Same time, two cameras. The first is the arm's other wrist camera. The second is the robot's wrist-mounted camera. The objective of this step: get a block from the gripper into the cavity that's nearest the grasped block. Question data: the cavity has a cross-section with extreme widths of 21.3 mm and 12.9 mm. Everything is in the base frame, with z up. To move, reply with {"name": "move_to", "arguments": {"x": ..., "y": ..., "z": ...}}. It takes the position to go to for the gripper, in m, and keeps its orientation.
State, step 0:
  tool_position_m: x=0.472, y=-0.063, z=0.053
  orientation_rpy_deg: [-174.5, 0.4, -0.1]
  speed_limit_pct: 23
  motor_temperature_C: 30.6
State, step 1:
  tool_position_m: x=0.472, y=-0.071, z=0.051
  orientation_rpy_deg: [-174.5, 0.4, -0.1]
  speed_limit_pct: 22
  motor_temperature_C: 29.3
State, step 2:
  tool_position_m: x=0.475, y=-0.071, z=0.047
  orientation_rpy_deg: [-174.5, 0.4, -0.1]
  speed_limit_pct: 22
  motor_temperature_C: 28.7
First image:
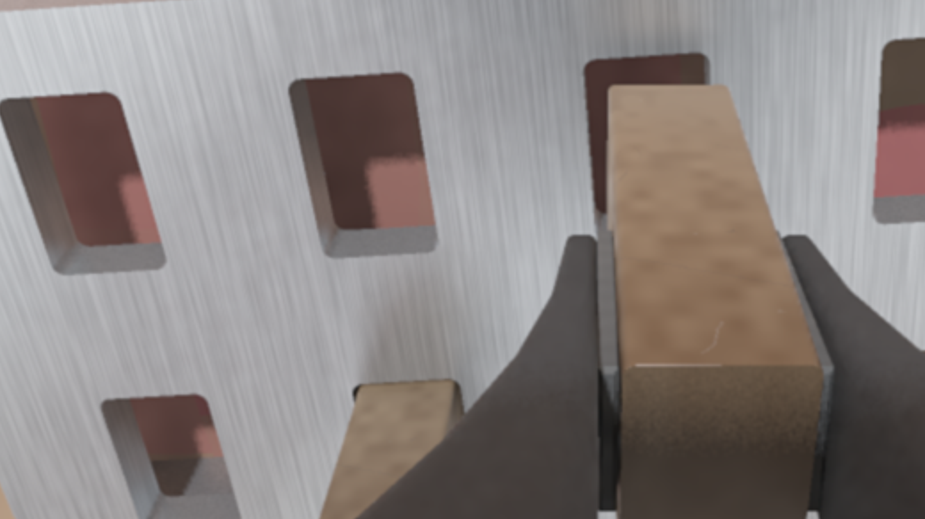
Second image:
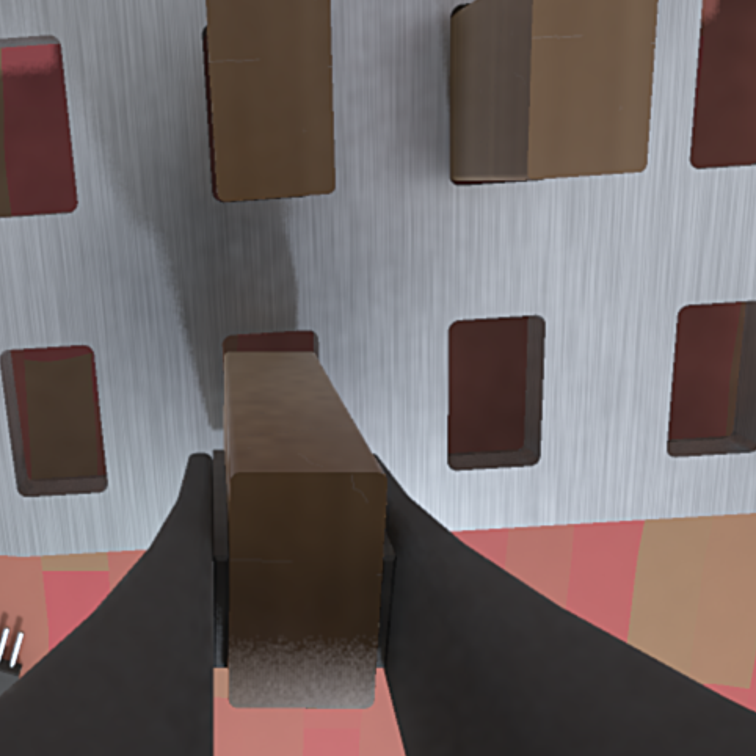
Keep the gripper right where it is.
{"name": "move_to", "arguments": {"x": 0.475, "y": -0.071, "z": 0.047}}
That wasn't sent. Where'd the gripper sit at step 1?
x=0.472, y=-0.071, z=0.051
